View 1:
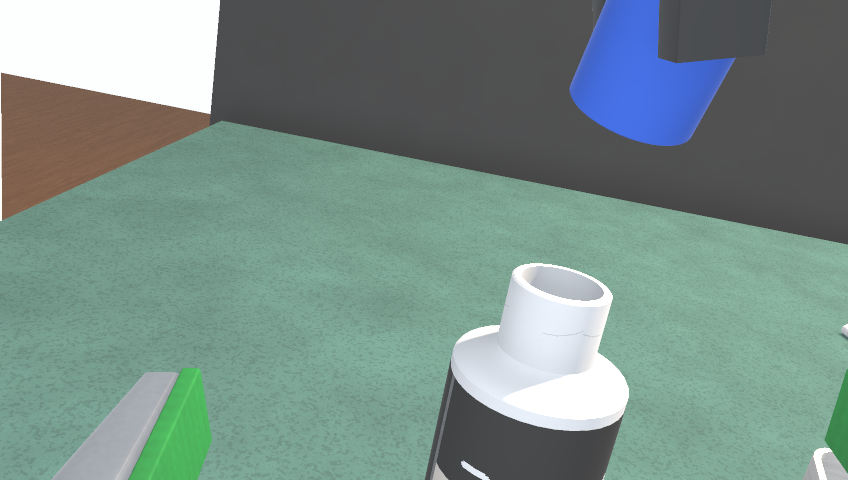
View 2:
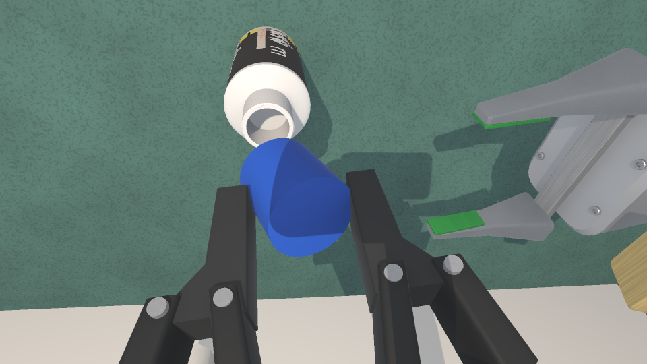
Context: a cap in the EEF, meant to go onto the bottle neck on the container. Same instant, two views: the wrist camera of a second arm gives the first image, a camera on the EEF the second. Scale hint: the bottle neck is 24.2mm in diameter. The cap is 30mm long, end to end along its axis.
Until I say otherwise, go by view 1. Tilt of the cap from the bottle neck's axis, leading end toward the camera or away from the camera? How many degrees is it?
Away, 17°
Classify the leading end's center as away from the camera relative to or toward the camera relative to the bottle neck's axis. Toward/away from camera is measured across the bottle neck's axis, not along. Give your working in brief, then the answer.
View 1: leading end at (630, 109), bottle neck at (562, 282)
View 2: leading end at (277, 173), bottle neck at (268, 128)
Let g be the gap along the axis, d the offset away from view 1's camera, and s the offset to the right in view 1
s ≈ 4.6 mm
In view 1 it looks 39.6 mm out along the axis: 0.94 g + 0.34 d = 39.6
In view 2 it looks 3.4 mm across the axis (right is positive): -0.98 d + 0.21 s = 3.4
Solving: g = 43.0 mm, d = -2.5 mm
=> Toward
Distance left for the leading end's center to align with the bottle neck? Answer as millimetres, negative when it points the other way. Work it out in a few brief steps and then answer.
Leading end at (630, 109), bottle neck at (562, 282)
Gap along the axis ≈ 43.0 mm
Pushed straight on, it lands at (580, 291)
Its miss has a component of 20.1 px right
Scale that way ≈ 4.33 px/mm
Offset = 20.1 / 4.33 = 4.6 mm
=> 4.6
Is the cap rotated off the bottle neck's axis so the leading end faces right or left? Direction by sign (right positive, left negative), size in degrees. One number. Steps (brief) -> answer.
Leading end at (630, 109)
10 mm back along its center line: (650, 68)
If it were straight, that would be at (643, 63)
The difference has a component of 8.5 px right
At about 4.93 px/mm, that's 8.5 / 4.93 = 1.7 mm
Its rear end leans asin(1.7 / 10) = 10° that way, so its leading end points left
=> -10
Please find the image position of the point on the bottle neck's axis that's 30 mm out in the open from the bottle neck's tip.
(594, 161)
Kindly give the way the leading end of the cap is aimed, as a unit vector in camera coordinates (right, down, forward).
[-0.25, 0.75, 0.61]
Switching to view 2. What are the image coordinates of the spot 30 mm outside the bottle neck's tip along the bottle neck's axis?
(268, 163)
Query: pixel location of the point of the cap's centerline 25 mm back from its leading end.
(306, 210)
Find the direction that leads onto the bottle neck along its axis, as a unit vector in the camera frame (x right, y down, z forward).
[-0.13, -0.59, 0.80]
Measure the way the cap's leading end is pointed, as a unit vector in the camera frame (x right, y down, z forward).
[-0.45, -0.46, 0.76]
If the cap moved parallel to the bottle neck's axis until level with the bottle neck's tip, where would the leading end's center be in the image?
(275, 120)
